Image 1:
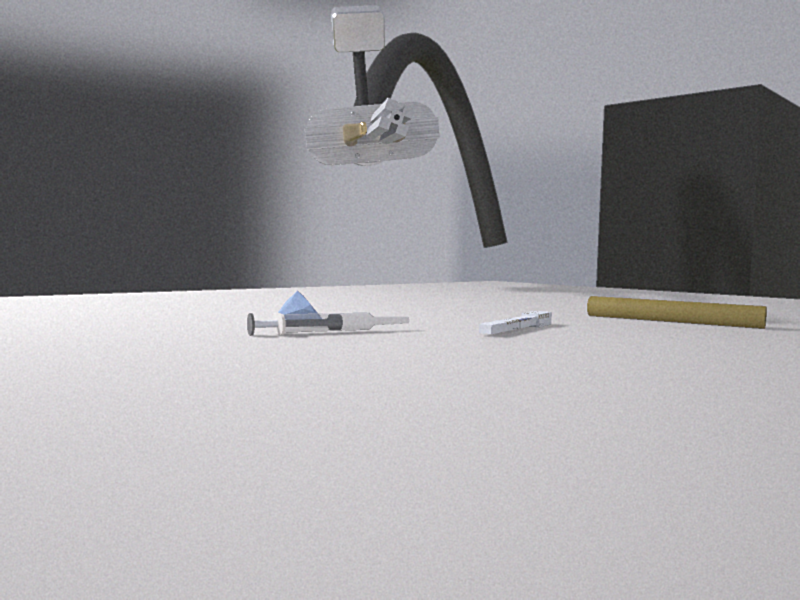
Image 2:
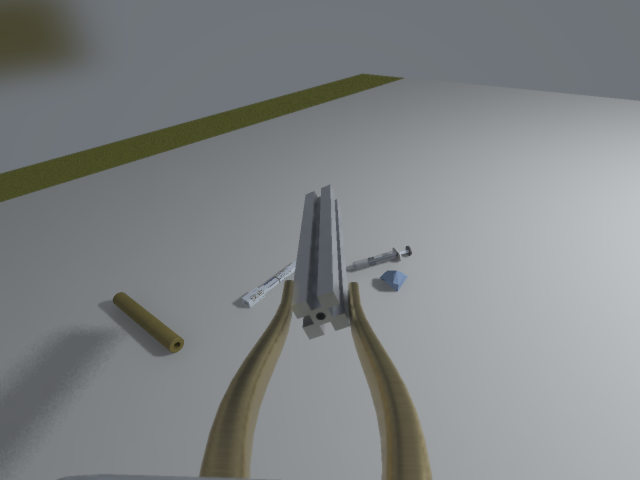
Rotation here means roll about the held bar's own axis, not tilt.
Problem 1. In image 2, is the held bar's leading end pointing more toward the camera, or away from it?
away

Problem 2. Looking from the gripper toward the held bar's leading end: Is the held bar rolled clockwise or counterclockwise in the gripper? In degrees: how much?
25° counterclockwise

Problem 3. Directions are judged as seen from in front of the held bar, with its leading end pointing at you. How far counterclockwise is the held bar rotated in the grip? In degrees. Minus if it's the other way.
-25

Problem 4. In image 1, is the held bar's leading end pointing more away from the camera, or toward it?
toward
